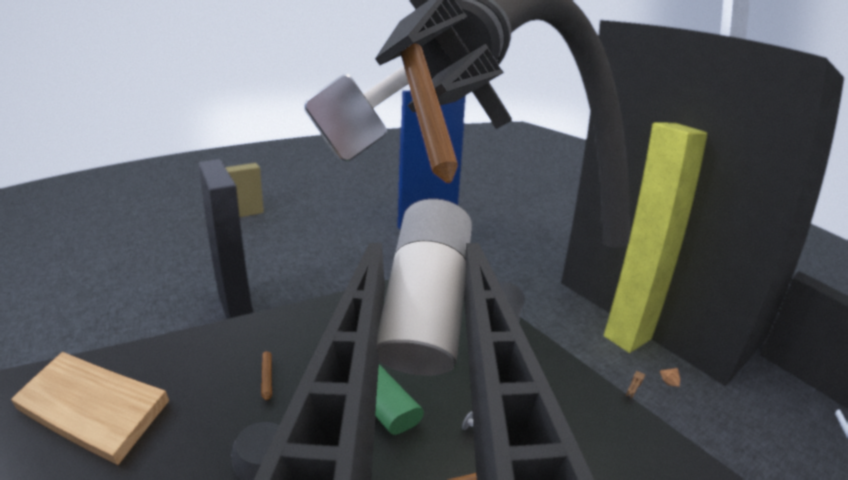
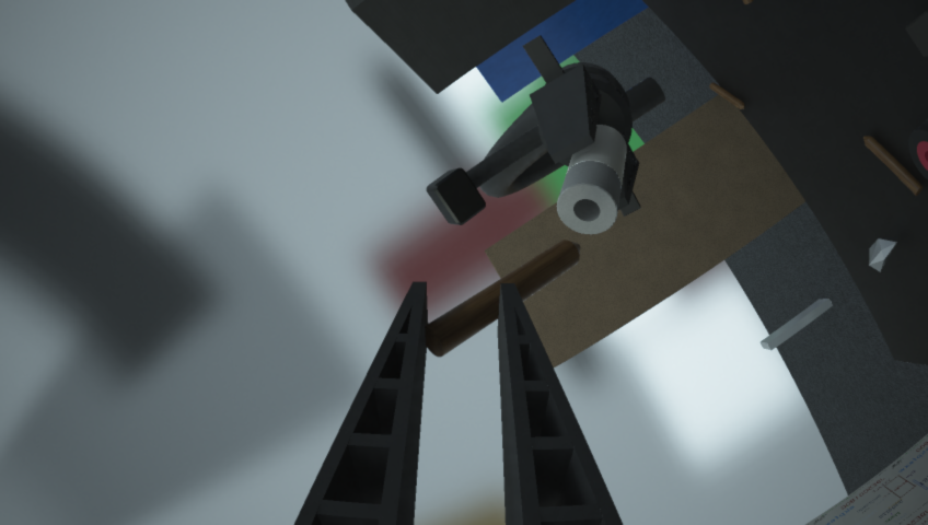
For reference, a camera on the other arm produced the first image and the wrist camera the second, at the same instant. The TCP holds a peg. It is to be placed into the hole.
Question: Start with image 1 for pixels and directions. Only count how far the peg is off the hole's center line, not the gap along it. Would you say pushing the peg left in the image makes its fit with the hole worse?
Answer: No
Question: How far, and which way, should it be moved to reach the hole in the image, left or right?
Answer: 1.5 mm left
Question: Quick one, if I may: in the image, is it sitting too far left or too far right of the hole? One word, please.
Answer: right
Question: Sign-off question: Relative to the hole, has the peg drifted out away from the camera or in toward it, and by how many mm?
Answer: In toward the camera, 1.5 mm
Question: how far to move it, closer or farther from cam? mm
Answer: farther, 1.5 mm
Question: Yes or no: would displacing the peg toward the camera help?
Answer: No
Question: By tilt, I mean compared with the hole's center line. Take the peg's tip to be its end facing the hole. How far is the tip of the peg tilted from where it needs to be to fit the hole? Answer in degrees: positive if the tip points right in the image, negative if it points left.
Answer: +22.2°
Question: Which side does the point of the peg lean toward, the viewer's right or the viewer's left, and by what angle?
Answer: The viewer's right, 22.2°
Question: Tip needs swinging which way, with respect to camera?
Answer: Toward the camera.
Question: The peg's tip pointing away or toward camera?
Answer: away
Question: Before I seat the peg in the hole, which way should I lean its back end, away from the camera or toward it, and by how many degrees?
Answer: Away from the camera, by 18.1 degrees.
